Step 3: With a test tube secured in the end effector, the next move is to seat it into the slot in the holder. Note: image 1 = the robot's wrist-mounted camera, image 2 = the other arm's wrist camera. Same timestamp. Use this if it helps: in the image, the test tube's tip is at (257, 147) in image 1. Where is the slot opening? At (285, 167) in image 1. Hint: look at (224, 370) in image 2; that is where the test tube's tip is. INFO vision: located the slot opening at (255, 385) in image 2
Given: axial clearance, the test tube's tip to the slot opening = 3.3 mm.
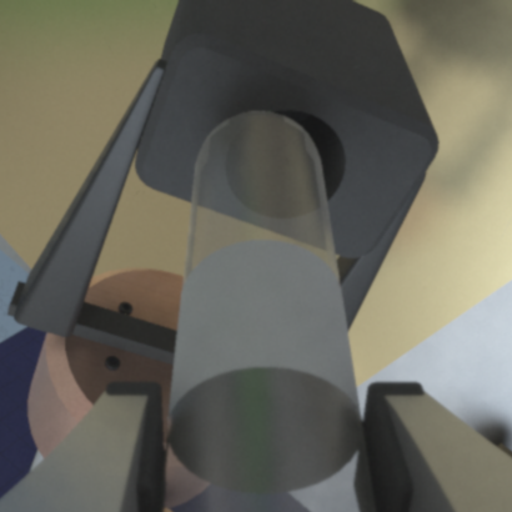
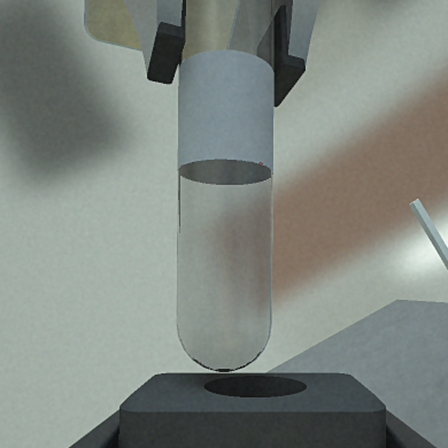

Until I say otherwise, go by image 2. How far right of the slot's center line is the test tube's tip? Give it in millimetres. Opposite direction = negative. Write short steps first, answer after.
Tip at (224, 370), slot at (255, 385)
Gap along the axis ≈ 3.3 mm
Pushed straight in, it lands at (224, 382)
Its miss has a component of 31.2 px left
Scale that way ≈ 3.7 px/mm
Offset = 31.2 / 3.7 = 8.4 mm
=> -8.4

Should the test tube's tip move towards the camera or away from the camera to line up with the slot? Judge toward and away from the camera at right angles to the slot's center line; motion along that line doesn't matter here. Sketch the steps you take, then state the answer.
Image 2: tip at (224, 370), slot at (255, 385)
Image 1: tip at (257, 147), slot at (285, 167)
Let g be the gap along the axis, d the offset away from image 2's camera, and s the offset to the right in image 2
s ≈ -8.4 mm
In image 2 it looks 4.0 mm out along the axis: 0.98 g + 0.21 d + 0.01 s = 4.0
In image 1 it looks -4.8 mm out along the axis: 0.48 g - 0.78 d + 0.4 s = -4.8
Solving: g = 3.3 mm, d = 3.9 mm
=> towards

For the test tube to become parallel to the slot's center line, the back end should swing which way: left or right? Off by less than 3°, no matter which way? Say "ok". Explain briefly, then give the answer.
Tip at (224, 370)
50 mm back along its center line: (225, 188)
If it were straight, that would be at (224, 189)
The difference has a component of 1.3 px right
At about 3.63 px/mm, that's 1.3 / 3.63 = 0.4 mm
Its back end leans asin(0.4 / 50) = 0° that way
=> ok
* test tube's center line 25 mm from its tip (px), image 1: (258, 209)
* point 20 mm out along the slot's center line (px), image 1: (288, 214)
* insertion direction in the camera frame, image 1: [0.04, -0.67, 0.74]
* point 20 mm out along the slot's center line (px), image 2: (255, 310)
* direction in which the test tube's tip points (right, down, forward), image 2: [-0.01, 1.00, -0.01]
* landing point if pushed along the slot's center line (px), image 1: (257, 140)

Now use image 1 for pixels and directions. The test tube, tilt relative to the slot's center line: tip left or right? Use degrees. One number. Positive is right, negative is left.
0

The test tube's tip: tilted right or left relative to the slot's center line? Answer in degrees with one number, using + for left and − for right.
0
